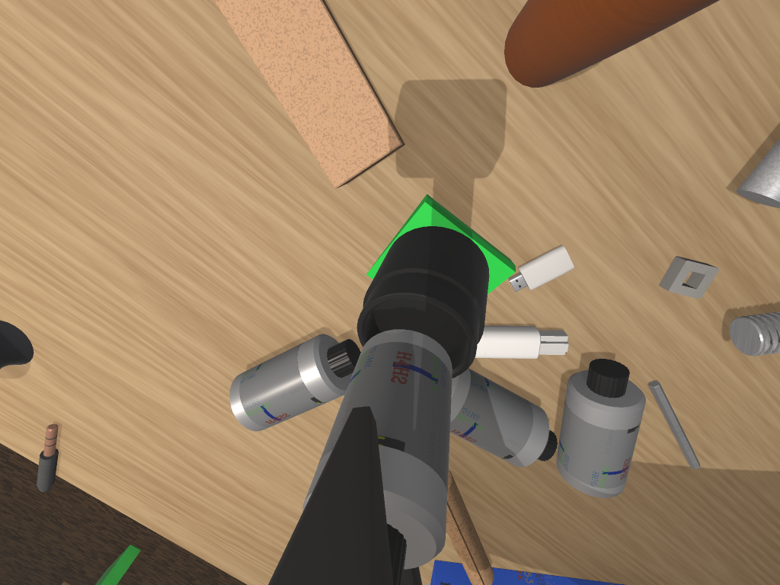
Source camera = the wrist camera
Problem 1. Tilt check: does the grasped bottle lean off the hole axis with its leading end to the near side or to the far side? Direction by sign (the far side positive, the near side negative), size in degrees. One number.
8
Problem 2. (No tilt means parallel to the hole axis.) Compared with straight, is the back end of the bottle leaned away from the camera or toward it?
Toward the camera
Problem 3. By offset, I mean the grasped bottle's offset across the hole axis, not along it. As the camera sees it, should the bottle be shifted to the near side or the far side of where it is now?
the near side
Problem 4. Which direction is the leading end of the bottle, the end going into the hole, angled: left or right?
left
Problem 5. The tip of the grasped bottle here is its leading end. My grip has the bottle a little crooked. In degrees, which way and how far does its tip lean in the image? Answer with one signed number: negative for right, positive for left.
4°
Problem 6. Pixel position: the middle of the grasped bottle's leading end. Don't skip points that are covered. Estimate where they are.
(405, 363)
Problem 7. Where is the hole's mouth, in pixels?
(414, 342)
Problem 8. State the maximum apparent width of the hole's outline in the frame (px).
106 px
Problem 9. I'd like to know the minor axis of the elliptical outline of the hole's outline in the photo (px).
73 px
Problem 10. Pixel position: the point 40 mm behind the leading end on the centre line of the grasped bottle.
(387, 454)
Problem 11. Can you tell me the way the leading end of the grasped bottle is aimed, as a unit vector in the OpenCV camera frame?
[0.18, -0.51, 0.84]
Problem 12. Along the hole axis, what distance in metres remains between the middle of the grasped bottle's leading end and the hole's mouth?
0.0091 m
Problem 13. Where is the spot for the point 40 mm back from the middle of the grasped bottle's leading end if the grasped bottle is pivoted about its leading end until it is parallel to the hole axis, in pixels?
(375, 460)
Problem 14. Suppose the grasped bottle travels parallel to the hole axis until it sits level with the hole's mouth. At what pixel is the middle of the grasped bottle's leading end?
(411, 347)
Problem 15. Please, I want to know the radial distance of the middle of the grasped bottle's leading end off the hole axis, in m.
0.0033 m
